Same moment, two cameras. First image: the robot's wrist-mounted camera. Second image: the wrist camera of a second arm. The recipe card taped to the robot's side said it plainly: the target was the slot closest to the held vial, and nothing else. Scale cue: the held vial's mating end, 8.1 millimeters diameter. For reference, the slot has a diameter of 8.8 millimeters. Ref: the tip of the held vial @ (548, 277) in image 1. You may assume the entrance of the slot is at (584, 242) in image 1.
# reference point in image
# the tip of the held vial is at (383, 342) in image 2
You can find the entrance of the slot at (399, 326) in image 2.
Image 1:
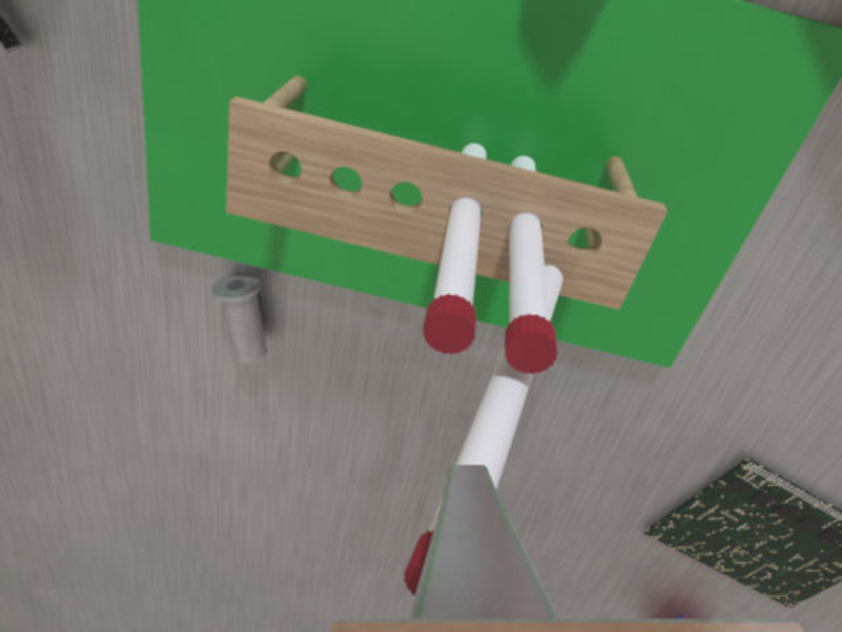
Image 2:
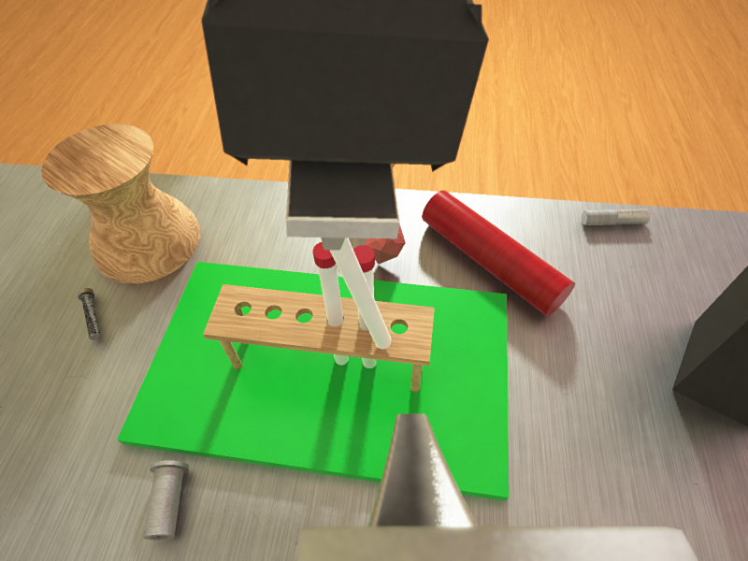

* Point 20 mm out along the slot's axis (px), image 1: (593, 281)
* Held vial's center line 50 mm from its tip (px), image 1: (508, 387)
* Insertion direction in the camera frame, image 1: [0.12, -0.56, 0.82]
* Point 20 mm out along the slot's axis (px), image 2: (400, 304)
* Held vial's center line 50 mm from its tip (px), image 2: (356, 282)
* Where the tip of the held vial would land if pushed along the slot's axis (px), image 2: (383, 344)
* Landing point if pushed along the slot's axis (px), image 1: (547, 272)
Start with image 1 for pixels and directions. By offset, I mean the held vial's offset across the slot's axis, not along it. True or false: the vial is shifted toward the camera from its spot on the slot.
False
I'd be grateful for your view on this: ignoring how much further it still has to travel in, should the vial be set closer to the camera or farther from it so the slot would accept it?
closer
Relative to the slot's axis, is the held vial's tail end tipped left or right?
Left
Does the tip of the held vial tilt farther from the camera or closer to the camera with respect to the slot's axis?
Farther
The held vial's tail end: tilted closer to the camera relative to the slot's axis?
Yes
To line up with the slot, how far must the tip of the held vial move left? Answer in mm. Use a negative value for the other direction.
-10.8
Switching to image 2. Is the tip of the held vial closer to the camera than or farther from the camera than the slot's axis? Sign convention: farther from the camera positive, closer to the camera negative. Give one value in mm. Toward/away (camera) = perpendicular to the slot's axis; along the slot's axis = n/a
-10.6
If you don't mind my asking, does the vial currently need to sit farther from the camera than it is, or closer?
farther
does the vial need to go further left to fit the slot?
no
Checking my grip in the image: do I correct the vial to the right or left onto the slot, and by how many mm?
Right, 7.5 mm
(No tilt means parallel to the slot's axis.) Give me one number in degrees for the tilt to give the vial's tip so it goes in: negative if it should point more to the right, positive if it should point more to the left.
+12.6°
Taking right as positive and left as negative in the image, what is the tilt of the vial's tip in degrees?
12.6°
